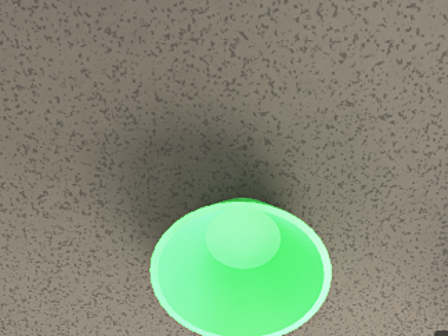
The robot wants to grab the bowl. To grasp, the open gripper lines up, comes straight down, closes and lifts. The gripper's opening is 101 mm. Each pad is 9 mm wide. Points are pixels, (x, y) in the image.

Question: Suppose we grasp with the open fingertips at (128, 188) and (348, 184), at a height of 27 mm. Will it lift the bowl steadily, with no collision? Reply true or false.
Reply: false
